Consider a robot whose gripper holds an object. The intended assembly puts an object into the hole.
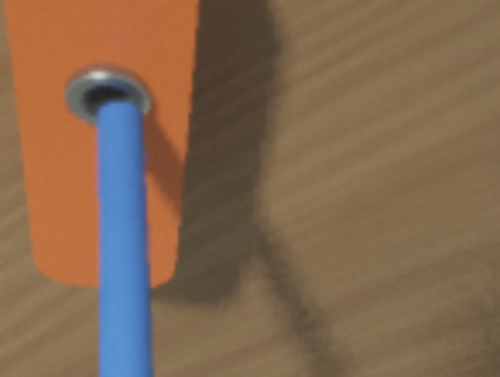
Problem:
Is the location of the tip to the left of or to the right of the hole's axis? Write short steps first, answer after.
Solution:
Tip at [120, 118], hole at [106, 103]
Gap along the axis ≈ 2.4 mm
Pushed straight in, it lands at [120, 107]
Its miss has a component of 14.4 px to the right
Scale that way ≈ 6.59 px/mm
Offset = 14.4 / 6.59 = 2.2 mm
=> Right
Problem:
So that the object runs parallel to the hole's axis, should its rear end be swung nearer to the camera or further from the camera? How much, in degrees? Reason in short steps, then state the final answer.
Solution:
Tip at [120, 118]
30 mm back along its center line: [124, 264]
If it were straight, that would be at [109, 275]
The difference has a component of 11.5 px nearer to the camera
At about 3.99 px/mm, that's 11.5 / 3.99 = 2.9 mm
Its rear end leans asin(2.9 / 30) = 6° that way, so its tip points further from the camera
=> Further, 6°
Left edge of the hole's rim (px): [80, 101]
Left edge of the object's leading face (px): [97, 117]
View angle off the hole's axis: 47°
